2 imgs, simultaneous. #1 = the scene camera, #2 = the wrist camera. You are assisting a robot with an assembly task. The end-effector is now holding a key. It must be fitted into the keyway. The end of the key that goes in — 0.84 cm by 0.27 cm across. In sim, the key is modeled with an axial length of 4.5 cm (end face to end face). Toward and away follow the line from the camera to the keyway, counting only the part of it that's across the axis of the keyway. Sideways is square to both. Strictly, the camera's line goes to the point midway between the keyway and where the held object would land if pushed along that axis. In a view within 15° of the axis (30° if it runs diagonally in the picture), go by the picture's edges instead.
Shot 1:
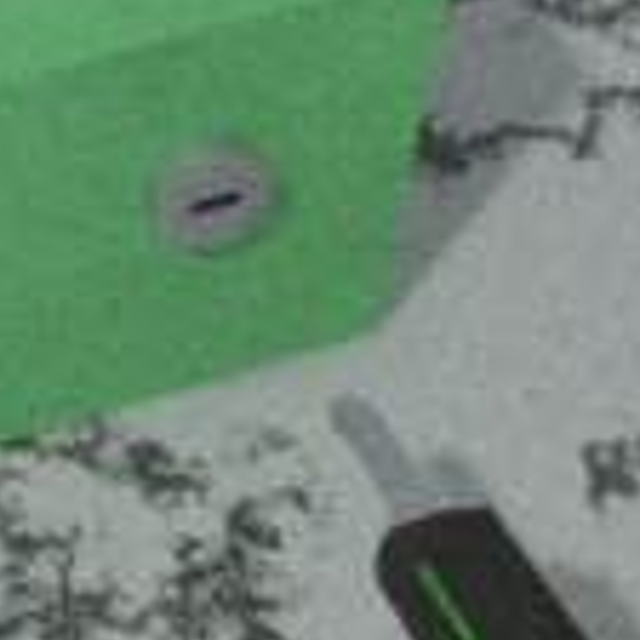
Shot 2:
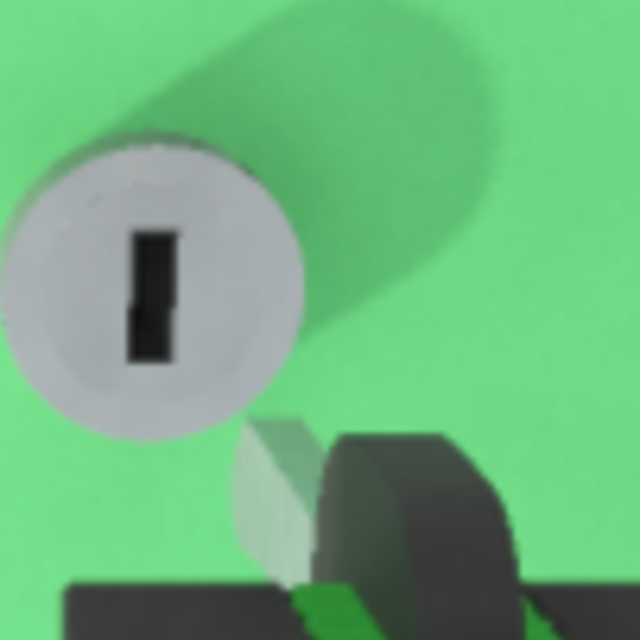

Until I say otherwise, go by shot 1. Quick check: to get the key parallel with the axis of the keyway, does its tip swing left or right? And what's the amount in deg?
right, 1.2°
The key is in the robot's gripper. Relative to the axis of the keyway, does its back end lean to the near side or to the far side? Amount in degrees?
far side, 1.0°
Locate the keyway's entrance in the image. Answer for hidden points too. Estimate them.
(215, 203)
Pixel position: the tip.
(338, 403)
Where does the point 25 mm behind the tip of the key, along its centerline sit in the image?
(419, 525)
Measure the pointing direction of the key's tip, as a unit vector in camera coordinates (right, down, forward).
[-0.43, -0.66, 0.61]
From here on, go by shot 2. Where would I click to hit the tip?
(259, 485)
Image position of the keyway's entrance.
(152, 296)
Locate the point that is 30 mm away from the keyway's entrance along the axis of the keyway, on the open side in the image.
(214, 415)
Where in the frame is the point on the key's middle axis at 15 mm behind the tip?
(311, 570)
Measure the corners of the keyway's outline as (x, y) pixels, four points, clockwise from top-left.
(131, 228), (179, 228), (173, 362), (126, 362)
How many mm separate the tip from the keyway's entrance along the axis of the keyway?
42.7 mm
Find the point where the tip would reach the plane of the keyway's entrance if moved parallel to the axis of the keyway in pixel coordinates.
(161, 299)
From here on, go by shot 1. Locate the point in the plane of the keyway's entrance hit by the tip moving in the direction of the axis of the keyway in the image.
(213, 205)
